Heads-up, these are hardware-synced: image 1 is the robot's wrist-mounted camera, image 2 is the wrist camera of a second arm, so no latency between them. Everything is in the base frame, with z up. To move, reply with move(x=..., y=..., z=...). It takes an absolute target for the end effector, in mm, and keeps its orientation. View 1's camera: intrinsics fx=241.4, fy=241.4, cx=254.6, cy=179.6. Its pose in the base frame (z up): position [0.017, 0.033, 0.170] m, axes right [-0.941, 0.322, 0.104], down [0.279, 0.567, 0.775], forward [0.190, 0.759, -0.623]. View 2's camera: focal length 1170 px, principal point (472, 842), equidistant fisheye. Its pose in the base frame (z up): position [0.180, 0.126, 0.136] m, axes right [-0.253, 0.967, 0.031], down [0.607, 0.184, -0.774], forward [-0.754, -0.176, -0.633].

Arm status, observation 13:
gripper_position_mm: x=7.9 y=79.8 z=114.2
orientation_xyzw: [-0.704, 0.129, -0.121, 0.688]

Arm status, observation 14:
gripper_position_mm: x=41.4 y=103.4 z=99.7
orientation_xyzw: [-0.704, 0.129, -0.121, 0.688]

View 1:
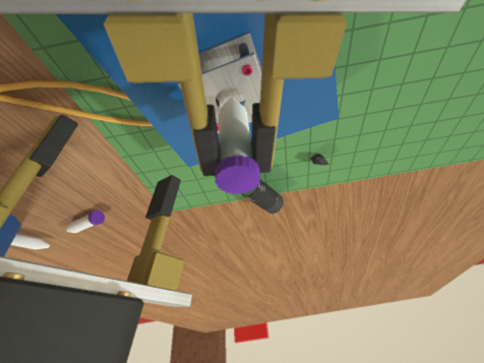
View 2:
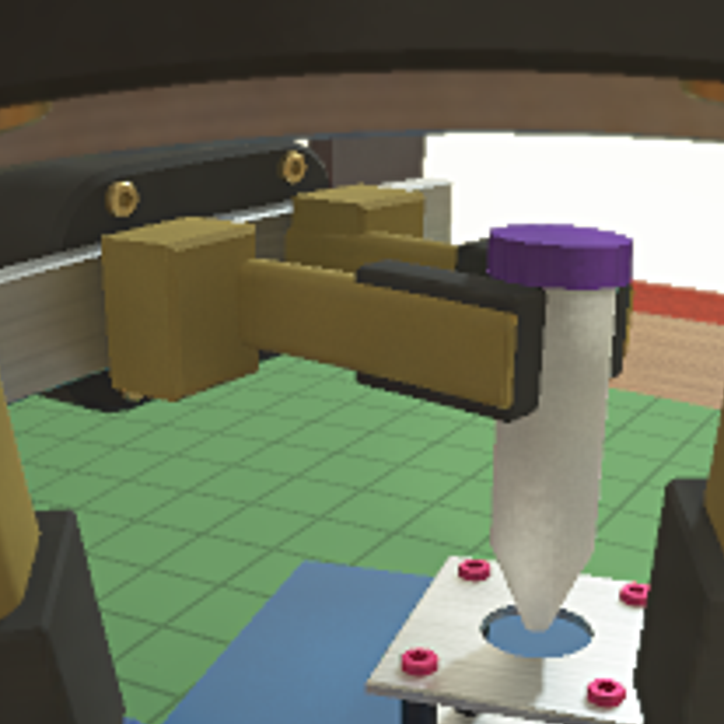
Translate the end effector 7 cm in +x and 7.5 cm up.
move(x=111.4, y=103.4, z=174.7)

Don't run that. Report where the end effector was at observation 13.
x=7.9 y=79.8 z=114.2

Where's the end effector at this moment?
x=41.4 y=103.4 z=99.7
